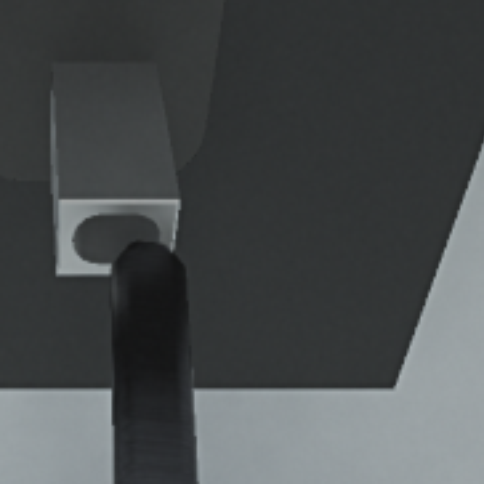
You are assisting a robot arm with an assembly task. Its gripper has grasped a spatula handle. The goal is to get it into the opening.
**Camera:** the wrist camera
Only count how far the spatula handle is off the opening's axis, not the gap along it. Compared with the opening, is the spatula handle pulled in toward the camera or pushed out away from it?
Pushed out
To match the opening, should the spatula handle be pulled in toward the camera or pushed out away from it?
Pulled in
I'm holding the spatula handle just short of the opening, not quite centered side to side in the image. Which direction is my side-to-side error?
Rightward.
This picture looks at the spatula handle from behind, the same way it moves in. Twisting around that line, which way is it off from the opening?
Clockwise.
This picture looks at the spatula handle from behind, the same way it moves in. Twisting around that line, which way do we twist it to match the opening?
Counterclockwise.
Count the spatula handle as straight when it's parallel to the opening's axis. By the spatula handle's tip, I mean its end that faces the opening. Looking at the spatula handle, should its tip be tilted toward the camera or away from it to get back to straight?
away
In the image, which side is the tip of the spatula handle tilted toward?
Right
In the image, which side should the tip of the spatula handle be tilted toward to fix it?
Left
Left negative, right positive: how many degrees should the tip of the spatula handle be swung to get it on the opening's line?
-4°
